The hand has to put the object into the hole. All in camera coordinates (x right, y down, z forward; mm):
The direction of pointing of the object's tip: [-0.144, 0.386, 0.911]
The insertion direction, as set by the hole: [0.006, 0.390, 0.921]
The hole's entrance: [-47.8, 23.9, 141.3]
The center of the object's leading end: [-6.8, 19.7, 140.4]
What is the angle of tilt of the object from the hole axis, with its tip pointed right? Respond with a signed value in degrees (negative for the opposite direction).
-9

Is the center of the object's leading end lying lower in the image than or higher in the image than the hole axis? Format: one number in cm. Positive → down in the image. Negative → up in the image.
-0.35

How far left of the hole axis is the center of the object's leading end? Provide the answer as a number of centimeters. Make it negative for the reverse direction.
-4.10
